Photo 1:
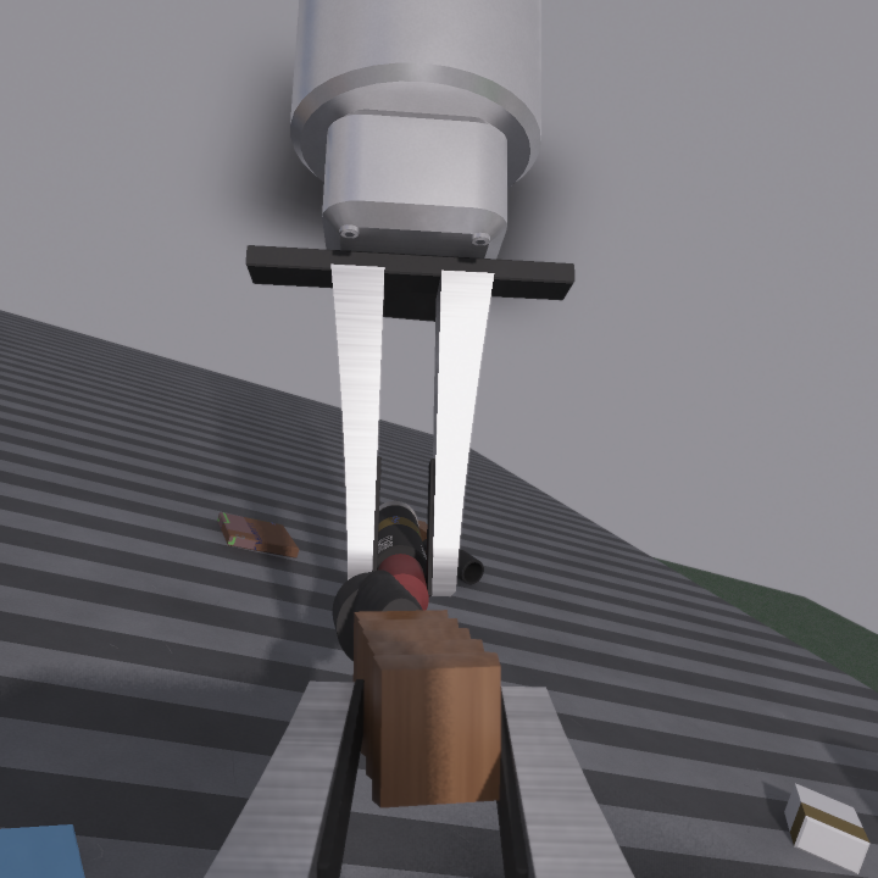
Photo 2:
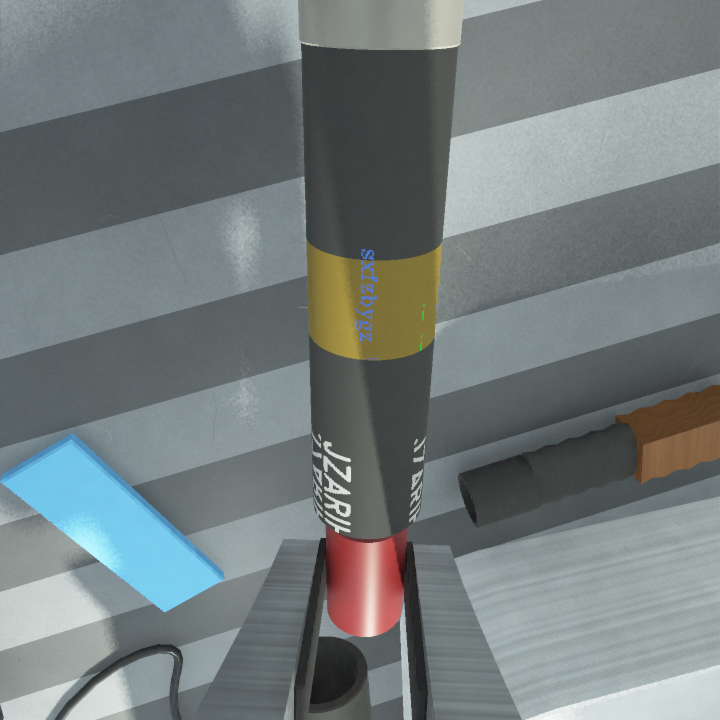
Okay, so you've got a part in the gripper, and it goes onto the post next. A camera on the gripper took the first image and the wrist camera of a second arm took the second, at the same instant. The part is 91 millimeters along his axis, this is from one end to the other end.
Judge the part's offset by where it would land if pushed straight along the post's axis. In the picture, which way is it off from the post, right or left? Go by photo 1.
left

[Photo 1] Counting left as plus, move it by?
-7.6 mm

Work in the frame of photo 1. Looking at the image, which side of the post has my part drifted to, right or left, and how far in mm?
Left, 7.6 mm

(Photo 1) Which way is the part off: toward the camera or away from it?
Toward the camera, 2.7 mm.

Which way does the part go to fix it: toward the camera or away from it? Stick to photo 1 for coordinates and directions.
Away from the camera, 2.7 mm.

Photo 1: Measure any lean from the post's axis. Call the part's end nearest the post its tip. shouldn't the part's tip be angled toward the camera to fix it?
yes

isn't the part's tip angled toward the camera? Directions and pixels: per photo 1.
no

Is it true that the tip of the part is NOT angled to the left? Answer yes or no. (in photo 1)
no

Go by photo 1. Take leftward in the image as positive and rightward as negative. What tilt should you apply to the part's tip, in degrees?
-5.9°
